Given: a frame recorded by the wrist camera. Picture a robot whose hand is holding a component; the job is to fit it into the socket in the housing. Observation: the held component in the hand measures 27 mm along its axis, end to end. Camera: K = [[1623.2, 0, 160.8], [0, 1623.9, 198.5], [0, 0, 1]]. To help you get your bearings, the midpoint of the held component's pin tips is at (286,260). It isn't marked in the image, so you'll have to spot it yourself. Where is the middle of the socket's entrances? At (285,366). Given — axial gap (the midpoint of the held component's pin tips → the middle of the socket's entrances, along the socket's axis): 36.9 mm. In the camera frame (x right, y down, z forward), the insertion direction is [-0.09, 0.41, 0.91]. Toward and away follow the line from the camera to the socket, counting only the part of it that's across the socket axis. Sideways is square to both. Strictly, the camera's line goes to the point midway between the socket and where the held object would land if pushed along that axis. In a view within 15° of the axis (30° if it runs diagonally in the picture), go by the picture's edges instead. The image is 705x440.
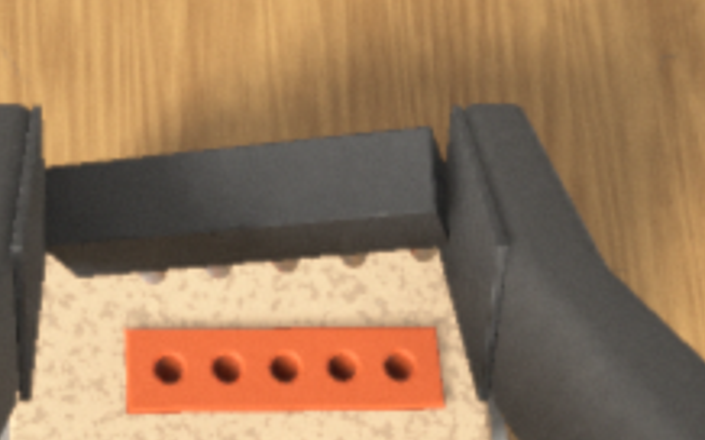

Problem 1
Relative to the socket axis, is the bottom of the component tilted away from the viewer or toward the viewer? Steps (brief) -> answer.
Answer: Bottom at (286,260)
20 mm back along its center line: (245,207)
If it were straight, that would be at (315,189)
The difference has a component of 39.1 px toward the viewer
At about 8.56 px/mm, that's 39.1 / 8.56 = 4.6 mm
Its upper end leans asin(4.6 / 20) = 13° that way, so its bottom points away from the viewer
Final answer: away

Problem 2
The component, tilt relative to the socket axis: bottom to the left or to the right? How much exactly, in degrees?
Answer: right, 17 degrees

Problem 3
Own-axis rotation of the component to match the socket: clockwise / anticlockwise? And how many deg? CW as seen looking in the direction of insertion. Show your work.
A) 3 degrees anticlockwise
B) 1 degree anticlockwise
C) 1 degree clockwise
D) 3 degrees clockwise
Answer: Across its bottom, its midline runs from (142,273) to (437,247)
Matched to the socket, that would run from (142,279) to (436,241)
So it's rolled about 3° clockwise
Final answer: A
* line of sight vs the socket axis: 21 degrees
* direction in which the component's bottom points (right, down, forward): [0.28, 0.31, 0.91]
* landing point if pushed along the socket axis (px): (244,361)
